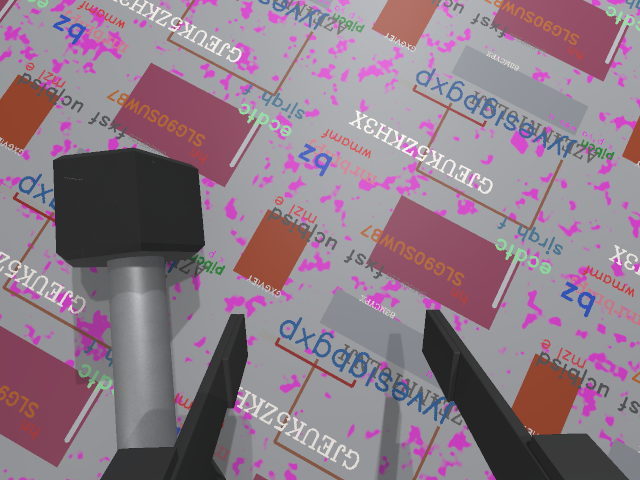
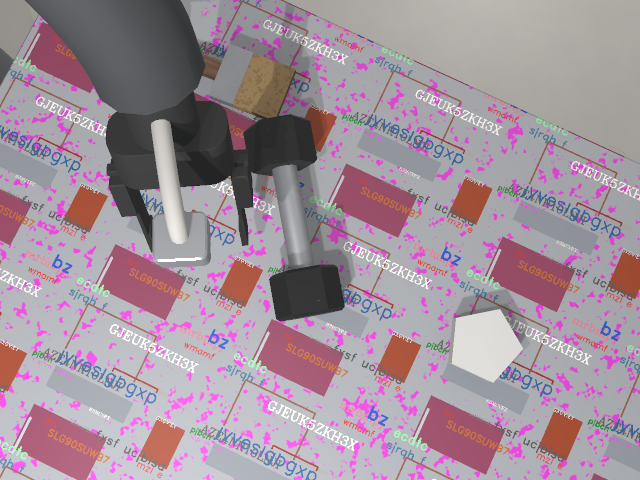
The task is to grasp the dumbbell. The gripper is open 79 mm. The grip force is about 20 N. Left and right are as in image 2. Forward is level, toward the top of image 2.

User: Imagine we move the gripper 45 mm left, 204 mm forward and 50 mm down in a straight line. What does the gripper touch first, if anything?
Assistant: The paintbrush
